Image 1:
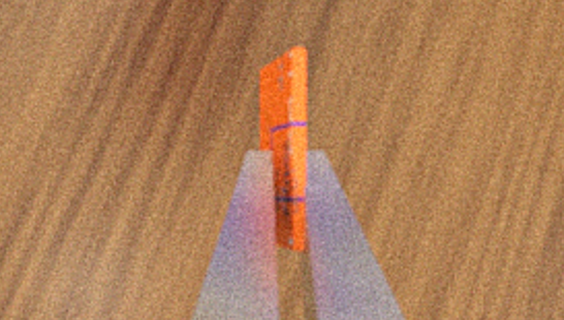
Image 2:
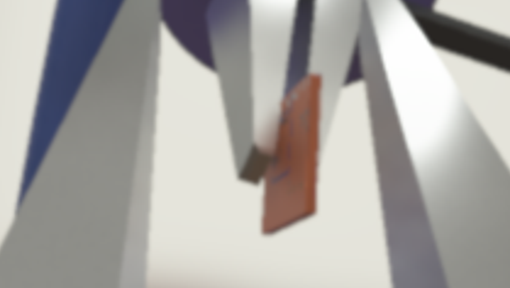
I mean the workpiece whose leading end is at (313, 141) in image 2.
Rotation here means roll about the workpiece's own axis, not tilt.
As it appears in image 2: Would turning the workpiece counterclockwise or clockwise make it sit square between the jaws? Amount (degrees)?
Clockwise, 12°
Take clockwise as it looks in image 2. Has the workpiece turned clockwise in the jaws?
No
